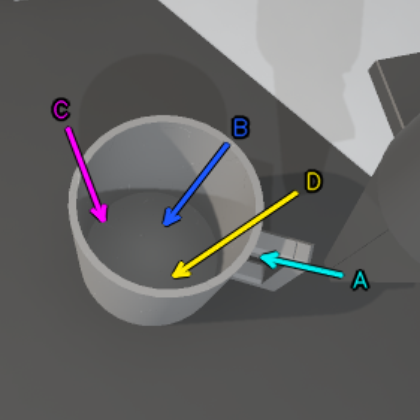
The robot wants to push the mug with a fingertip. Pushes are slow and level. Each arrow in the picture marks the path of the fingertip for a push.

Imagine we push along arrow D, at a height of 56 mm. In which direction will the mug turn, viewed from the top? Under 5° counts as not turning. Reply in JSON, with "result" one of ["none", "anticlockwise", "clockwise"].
{"result": "clockwise"}
